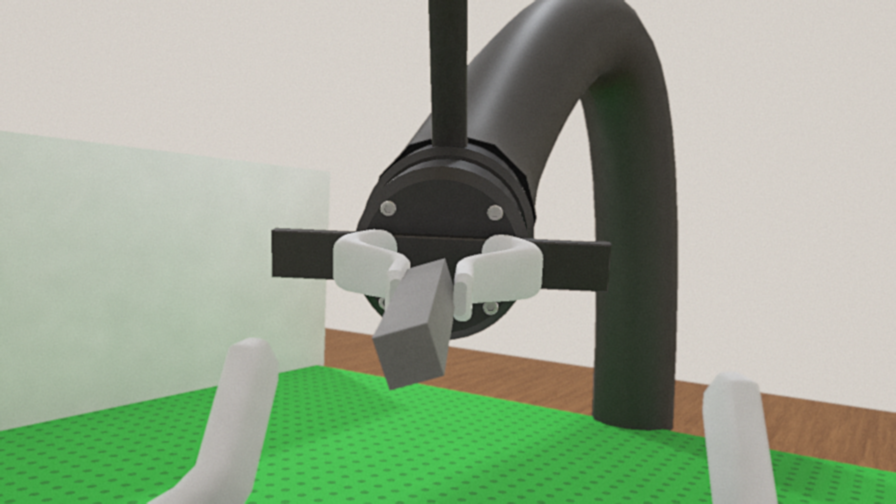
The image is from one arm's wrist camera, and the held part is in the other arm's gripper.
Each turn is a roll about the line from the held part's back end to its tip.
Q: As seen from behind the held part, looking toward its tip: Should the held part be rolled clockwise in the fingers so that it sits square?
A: no
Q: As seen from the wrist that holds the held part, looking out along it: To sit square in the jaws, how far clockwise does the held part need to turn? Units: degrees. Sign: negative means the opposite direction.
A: -19
